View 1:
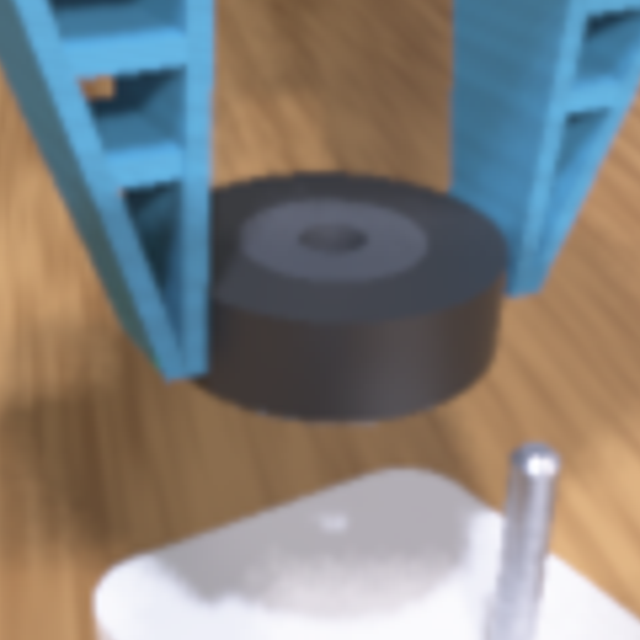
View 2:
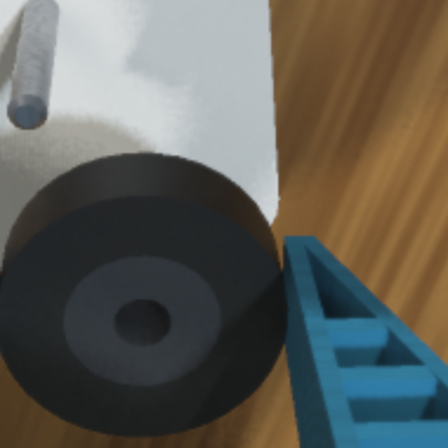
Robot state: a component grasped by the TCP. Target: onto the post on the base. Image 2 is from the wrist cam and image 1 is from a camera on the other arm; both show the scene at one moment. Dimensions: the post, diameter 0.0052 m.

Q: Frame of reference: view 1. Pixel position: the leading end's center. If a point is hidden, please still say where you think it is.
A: (328, 337)
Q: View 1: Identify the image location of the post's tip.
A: (536, 450)
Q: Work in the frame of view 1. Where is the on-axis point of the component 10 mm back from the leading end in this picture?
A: (332, 249)
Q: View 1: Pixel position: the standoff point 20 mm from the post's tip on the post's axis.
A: (559, 268)
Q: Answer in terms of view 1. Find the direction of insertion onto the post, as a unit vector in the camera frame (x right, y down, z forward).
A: [-0.02, 0.86, 0.52]
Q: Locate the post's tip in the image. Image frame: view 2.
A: (26, 116)
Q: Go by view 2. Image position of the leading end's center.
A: (141, 271)
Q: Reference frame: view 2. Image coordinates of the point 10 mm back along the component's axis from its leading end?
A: (142, 316)
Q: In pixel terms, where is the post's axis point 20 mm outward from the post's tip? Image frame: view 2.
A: (14, 202)
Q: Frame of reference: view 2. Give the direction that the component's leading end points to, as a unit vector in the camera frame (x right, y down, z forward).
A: [-0.06, -0.46, 0.89]
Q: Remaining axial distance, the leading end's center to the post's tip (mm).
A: 7.7 mm
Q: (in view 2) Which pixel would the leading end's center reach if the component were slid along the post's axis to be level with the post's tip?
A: (141, 237)
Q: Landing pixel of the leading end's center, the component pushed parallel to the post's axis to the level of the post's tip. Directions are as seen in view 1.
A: (327, 401)
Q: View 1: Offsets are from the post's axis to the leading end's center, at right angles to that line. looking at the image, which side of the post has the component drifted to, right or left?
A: left
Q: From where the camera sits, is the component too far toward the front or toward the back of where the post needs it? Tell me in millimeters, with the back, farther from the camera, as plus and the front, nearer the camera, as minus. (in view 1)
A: +7.1 mm
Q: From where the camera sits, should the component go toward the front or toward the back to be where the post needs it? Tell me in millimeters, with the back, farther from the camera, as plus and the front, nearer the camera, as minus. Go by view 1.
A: -7.1 mm
